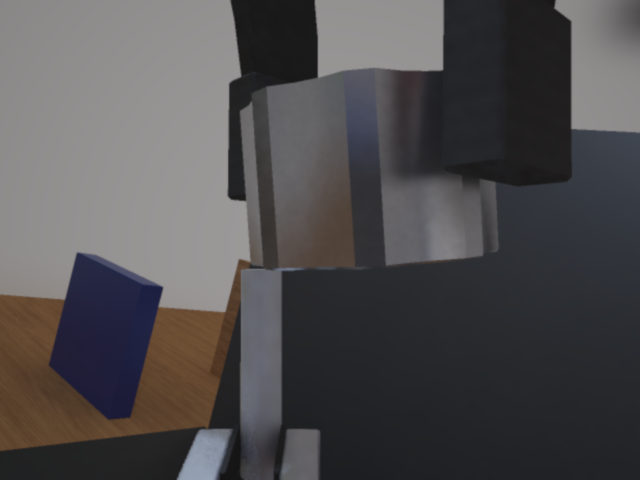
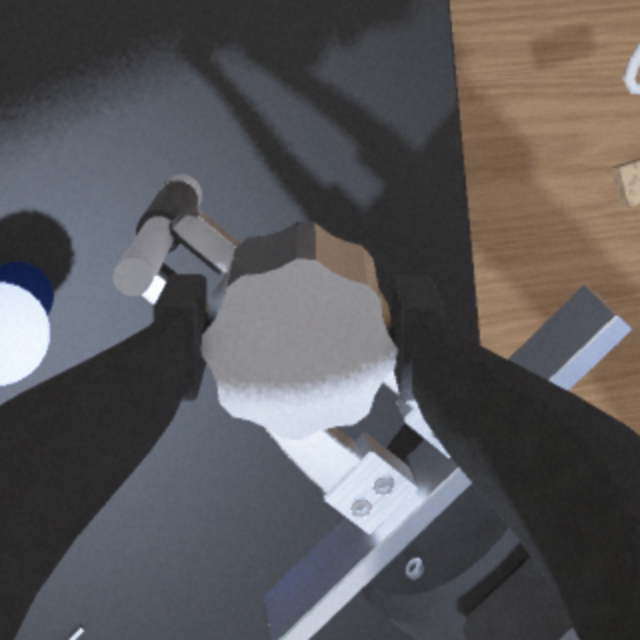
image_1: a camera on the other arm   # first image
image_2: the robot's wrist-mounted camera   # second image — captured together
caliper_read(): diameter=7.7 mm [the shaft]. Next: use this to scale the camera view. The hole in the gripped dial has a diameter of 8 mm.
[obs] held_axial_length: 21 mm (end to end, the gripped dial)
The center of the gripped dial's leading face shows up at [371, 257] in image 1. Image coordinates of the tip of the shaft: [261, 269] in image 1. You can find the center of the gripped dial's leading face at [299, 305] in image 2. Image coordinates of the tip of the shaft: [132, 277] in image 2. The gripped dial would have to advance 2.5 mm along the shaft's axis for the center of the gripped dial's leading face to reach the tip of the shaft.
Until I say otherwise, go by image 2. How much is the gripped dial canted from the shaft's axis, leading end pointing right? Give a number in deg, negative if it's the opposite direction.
-1

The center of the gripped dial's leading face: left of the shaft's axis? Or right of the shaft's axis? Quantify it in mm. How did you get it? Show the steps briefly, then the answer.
Leading end at [299, 305], shaft at [132, 277]
Gap along the axis ≈ 2.5 mm
Pushed straight on, it lands at [299, 302]
Its miss has a component of 167.2 px right
Scale that way ≈ 5.16 px/mm
Offset = 167.2 / 5.16 = 32.4 mm
Answer: 32.4 mm right

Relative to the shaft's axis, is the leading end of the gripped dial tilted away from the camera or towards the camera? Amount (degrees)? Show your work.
If it were straight, the gripped dial would be seen about 17° from end-on
It's seen about 22° from end-on
Its back end leans 22 - 17 = 5° away from the camera, so its leading end points towards the camera
Answer: 5° towards
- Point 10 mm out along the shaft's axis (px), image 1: [261, 216]
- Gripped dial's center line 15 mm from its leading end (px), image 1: [365, 149]
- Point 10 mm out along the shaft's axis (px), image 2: [124, 291]
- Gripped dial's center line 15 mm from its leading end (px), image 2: [299, 336]
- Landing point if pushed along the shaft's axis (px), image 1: [372, 275]
